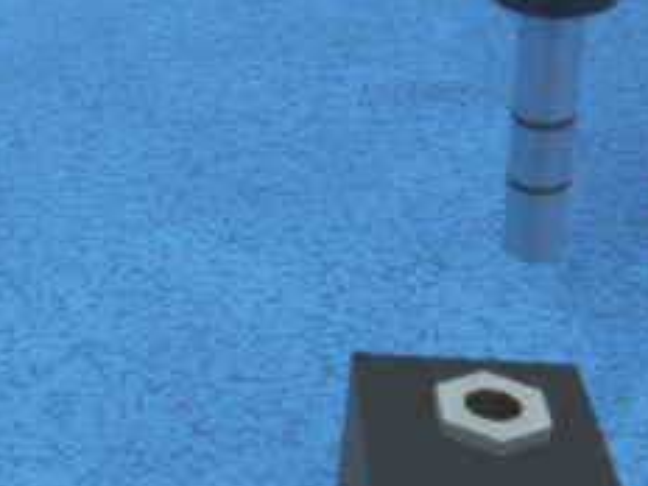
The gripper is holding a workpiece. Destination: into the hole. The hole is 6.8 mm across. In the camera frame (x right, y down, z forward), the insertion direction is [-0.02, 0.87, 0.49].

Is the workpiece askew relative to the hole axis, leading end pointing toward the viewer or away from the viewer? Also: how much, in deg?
away, 5°
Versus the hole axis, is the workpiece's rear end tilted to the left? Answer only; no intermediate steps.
yes
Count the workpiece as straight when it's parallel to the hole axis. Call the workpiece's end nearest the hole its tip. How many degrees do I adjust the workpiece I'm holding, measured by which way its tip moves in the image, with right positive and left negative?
-4°
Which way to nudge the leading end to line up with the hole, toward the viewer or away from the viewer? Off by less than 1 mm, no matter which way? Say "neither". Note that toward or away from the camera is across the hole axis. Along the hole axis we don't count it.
away
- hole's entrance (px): [493, 405]
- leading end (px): [531, 252]
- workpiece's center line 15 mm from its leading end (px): [542, 129]
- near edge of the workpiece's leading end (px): [529, 263]
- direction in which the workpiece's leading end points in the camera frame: [0.08, 0.84, 0.54]
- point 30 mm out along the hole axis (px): [534, 173]
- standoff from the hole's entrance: 21.8 mm
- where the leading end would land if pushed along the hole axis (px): [500, 418]
